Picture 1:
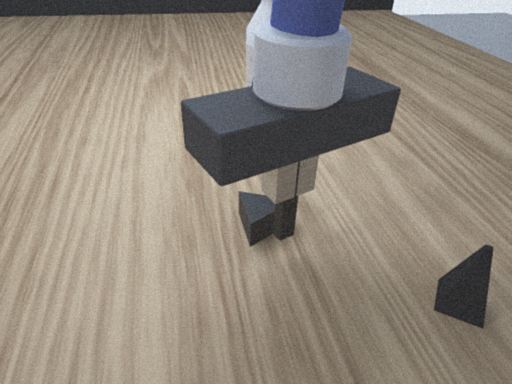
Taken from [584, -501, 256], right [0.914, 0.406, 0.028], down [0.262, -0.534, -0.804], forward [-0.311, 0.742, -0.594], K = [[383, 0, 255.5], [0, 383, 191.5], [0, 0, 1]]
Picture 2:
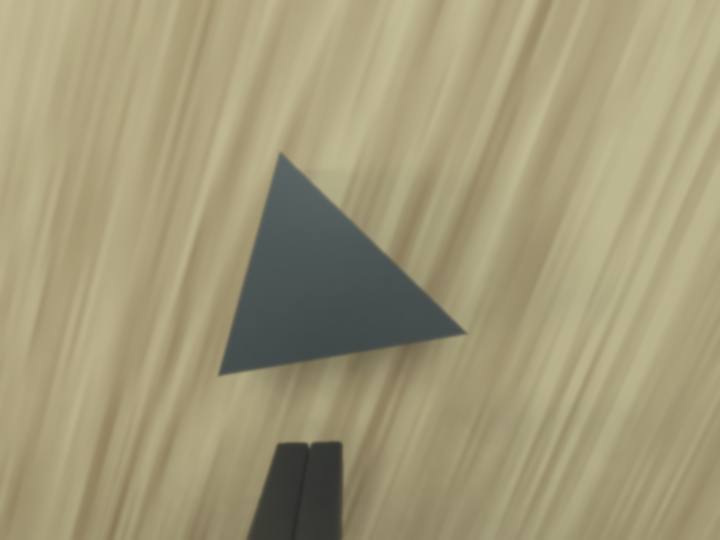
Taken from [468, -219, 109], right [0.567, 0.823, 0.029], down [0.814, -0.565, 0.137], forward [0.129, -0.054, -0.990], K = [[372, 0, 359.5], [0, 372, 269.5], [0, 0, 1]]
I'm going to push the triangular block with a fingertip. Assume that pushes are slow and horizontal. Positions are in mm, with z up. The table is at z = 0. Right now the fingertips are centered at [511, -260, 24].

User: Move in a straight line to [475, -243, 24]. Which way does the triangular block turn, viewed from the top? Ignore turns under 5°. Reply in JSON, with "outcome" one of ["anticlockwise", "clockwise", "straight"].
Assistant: {"outcome": "clockwise"}

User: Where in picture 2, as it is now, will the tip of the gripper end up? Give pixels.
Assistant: [281, 303]

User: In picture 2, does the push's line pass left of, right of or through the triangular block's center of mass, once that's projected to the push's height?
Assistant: Left of it
